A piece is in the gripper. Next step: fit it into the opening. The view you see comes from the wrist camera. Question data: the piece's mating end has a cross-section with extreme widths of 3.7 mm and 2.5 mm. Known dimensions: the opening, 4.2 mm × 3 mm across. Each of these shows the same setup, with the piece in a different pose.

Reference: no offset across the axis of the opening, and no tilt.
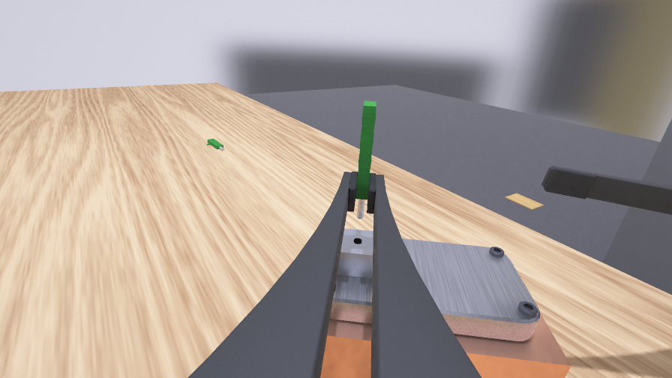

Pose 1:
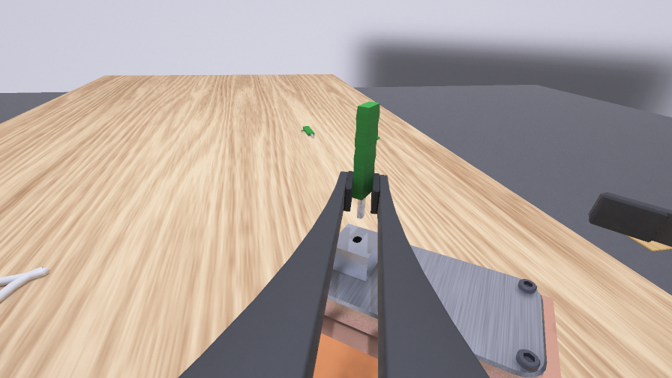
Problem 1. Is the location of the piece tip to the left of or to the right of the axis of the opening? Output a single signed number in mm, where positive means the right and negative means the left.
0.6
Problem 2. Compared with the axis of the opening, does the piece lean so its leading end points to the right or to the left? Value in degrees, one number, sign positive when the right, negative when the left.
0
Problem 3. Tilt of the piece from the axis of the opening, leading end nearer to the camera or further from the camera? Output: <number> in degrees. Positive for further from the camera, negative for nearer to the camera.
0
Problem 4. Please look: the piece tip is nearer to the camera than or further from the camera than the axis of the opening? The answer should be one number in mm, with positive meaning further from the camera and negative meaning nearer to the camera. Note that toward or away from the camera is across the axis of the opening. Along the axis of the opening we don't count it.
4.1
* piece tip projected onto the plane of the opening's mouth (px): [359, 233]
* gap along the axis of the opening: 8.0 mm

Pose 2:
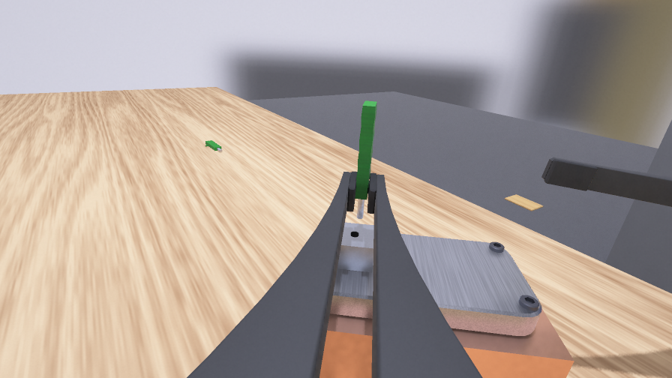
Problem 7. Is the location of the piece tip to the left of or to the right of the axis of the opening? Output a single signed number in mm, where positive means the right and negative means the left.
1.4
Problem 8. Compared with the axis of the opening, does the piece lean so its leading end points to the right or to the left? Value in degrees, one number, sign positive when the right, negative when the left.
0
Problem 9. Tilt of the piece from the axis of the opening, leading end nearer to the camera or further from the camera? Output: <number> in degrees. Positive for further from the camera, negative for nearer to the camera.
1
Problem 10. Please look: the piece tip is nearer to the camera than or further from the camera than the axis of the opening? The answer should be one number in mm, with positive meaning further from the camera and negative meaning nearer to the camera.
1.3
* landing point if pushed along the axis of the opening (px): [358, 232]
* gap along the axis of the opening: 7.3 mm
